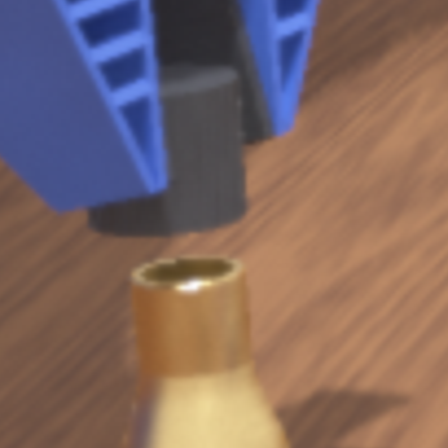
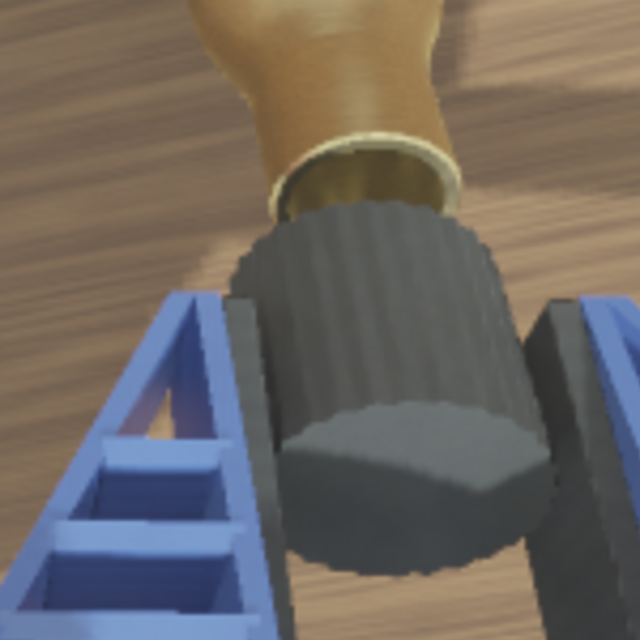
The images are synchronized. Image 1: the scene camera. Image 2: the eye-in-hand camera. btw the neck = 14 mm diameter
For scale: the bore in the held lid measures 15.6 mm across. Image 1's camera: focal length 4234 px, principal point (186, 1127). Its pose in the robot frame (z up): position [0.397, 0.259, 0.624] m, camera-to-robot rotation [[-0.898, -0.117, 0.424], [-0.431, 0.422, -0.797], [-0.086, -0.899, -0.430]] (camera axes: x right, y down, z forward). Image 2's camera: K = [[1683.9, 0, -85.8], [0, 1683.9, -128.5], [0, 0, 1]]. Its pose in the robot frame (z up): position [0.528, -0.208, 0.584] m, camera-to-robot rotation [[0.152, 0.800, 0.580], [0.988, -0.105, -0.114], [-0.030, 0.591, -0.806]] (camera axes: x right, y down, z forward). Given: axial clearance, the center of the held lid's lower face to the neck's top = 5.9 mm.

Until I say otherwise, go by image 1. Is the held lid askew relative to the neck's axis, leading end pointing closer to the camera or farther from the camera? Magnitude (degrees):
closer, 1°

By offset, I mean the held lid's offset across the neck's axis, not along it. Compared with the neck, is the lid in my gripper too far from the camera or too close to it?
It's too far from the camera.

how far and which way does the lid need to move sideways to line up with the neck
1.8 mm right

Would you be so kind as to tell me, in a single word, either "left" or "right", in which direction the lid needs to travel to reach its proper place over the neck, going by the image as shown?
right
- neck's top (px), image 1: (187, 270)
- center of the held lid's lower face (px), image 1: (168, 218)
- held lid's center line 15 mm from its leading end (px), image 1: (158, 92)
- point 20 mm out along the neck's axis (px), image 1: (173, 104)
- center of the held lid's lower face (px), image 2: (361, 292)
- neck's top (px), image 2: (366, 203)
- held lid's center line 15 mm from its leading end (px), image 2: (399, 474)
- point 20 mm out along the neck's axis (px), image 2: (424, 435)
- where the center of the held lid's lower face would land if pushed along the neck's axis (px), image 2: (347, 230)
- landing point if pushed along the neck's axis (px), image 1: (172, 266)

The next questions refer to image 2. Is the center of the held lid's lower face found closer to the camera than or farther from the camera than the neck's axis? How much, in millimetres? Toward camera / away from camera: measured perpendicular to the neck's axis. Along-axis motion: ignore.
farther, 2.5 mm

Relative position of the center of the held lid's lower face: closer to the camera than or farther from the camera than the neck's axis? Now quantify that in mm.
farther, 2.5 mm

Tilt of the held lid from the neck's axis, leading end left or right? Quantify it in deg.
right, 1°

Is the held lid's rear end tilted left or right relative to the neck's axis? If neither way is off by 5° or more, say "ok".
ok
